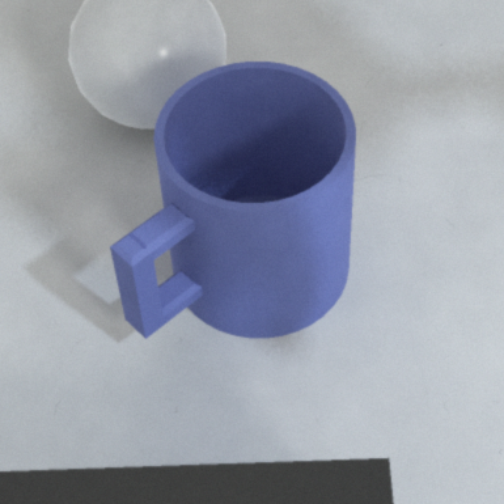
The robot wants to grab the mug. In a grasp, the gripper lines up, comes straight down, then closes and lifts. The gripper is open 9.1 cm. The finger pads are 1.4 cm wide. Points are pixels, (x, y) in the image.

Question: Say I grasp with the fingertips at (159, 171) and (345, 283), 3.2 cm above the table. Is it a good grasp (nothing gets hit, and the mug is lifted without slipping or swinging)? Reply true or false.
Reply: true
